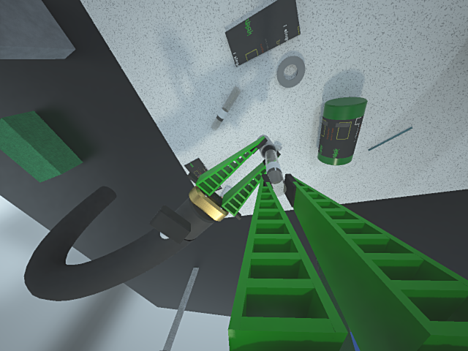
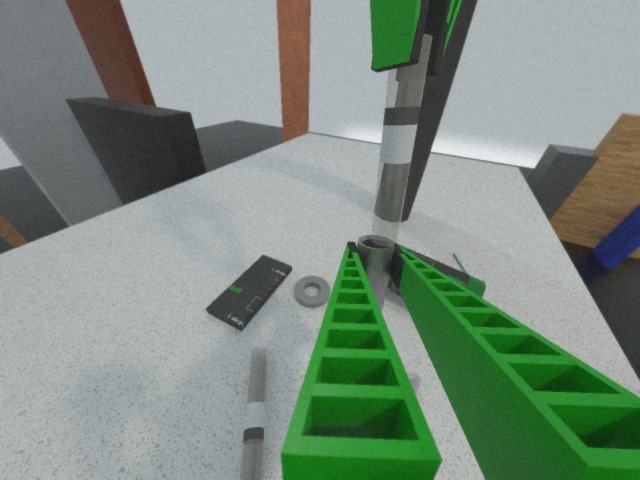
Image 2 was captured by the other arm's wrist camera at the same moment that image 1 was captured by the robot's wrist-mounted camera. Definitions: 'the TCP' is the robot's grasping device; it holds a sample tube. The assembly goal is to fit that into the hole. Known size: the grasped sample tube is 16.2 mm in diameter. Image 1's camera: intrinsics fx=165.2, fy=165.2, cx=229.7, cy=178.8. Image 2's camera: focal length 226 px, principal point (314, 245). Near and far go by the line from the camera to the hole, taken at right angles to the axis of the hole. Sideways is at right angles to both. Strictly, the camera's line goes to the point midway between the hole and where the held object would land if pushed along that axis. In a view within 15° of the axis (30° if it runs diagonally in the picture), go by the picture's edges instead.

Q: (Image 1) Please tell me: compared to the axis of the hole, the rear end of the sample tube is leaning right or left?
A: left
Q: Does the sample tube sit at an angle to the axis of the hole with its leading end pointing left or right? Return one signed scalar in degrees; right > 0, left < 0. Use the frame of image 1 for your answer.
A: +5
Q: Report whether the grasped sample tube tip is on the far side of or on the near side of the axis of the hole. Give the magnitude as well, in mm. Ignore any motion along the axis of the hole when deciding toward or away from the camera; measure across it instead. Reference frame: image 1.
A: 4.8 mm to the far side
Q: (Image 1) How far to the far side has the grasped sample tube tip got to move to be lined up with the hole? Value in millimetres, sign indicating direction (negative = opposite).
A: -4.8
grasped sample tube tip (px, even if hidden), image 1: (270, 154)
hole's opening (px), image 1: (268, 151)
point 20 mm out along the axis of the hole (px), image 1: (270, 155)
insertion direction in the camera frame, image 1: [0.07, -0.42, 0.90]
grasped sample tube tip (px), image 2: (383, 241)
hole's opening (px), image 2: (375, 241)
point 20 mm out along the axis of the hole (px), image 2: (379, 212)
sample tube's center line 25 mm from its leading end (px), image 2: (388, 204)
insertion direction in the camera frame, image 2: [-0.01, 0.91, 0.42]
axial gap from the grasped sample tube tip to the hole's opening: 0.8 mm
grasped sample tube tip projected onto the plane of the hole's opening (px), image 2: (383, 242)
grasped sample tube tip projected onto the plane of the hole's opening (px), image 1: (270, 154)
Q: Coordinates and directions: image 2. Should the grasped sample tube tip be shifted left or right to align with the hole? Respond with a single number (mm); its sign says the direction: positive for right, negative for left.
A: -4.8
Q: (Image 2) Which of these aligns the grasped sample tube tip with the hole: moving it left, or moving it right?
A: left
